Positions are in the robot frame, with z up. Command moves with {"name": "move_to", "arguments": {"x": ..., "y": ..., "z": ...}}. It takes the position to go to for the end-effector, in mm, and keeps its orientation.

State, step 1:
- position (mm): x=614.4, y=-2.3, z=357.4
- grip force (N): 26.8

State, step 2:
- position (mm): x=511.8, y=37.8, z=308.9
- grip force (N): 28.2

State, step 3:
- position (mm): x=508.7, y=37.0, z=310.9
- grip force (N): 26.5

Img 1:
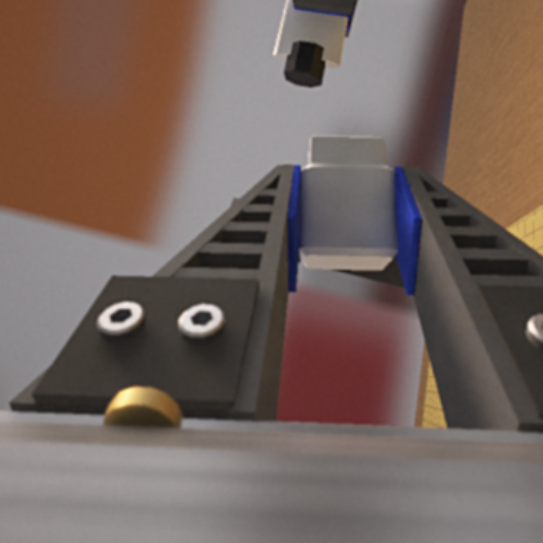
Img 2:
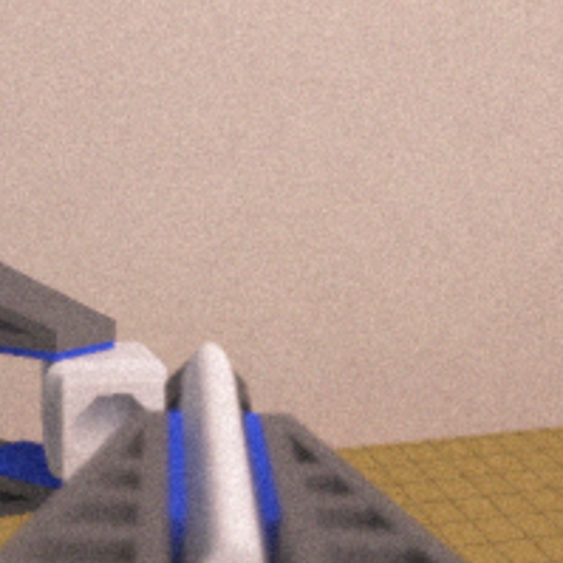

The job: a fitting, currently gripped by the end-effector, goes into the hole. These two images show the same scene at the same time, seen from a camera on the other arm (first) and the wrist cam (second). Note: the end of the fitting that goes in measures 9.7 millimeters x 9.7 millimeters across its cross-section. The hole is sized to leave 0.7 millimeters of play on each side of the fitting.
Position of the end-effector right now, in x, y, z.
x=508.7, y=37.0, z=310.9
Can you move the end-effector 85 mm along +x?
{"name": "move_to", "arguments": {"x": 593.7, "y": 37.0, "z": 310.9}}
